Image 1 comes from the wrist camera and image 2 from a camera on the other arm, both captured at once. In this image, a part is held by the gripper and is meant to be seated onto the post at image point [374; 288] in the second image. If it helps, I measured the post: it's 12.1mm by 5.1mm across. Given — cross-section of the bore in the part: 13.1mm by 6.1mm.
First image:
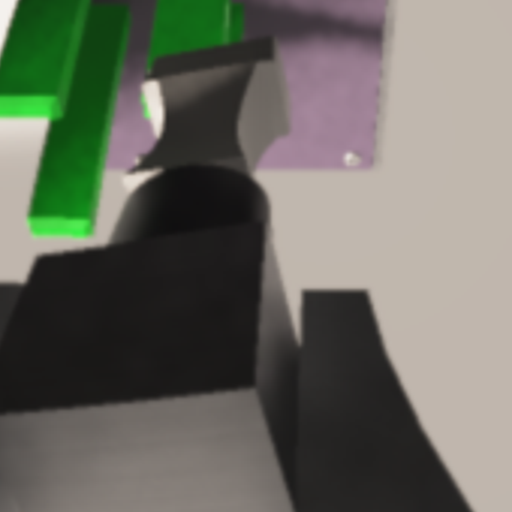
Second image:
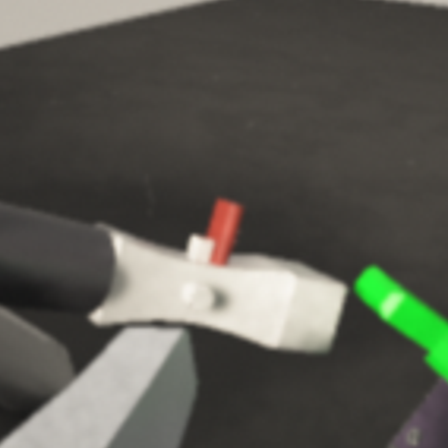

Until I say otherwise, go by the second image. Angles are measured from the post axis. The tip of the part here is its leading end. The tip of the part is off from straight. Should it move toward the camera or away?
away
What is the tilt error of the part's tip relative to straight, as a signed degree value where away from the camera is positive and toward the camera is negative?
-2°
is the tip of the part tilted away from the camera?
no
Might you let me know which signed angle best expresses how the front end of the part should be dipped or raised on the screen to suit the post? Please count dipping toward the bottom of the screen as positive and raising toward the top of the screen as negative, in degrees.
+20°
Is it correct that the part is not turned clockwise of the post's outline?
Yes
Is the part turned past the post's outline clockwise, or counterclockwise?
counterclockwise
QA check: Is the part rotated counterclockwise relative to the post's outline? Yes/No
Yes
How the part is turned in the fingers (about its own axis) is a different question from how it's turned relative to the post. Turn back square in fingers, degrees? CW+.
+11°
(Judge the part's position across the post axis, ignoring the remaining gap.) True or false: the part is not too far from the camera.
False
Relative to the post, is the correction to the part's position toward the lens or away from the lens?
Toward the lens
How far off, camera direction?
8.2 mm too far from the camera.
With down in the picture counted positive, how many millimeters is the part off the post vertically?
8.5 mm
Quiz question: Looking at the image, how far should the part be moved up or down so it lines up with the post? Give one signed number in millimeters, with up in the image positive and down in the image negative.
+8.5 mm
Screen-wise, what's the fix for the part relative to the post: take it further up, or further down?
Take it further up on the screen.
